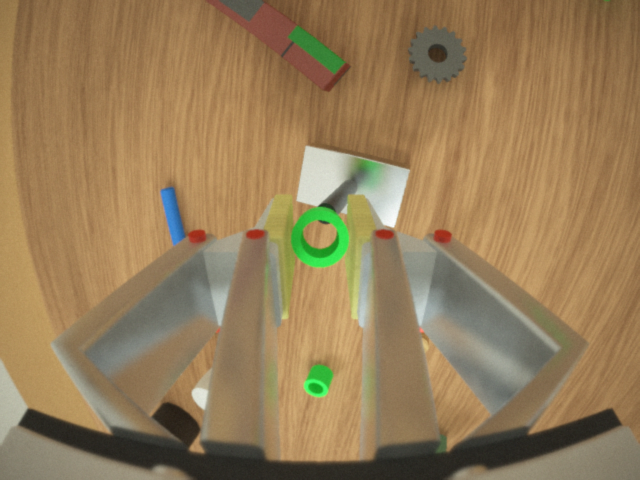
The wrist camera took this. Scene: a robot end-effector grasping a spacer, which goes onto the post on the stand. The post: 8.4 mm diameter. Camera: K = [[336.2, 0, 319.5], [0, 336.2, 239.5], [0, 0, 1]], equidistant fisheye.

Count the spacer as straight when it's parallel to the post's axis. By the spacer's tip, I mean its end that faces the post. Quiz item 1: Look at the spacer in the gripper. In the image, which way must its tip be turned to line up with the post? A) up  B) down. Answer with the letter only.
A
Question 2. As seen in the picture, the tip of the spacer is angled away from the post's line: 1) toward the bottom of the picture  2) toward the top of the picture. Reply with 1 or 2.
1
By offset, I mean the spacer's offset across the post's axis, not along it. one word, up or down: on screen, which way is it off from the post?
down
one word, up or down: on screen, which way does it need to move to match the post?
up
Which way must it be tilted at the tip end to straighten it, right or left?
right
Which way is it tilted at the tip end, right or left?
left
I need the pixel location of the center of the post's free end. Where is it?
(325, 213)
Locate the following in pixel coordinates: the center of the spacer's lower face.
(319, 232)
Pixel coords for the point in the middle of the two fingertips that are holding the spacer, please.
(319, 230)
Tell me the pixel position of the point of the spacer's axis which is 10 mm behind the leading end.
(319, 236)
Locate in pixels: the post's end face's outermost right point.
(336, 214)
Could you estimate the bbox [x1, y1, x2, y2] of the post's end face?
[314, 203, 336, 224]
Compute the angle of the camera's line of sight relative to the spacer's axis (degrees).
8
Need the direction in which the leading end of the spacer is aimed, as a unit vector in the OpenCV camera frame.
[0.00, -0.16, 0.99]
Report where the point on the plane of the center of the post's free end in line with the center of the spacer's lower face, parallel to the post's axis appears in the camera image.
(325, 225)
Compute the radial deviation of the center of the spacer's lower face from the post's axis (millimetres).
4.8
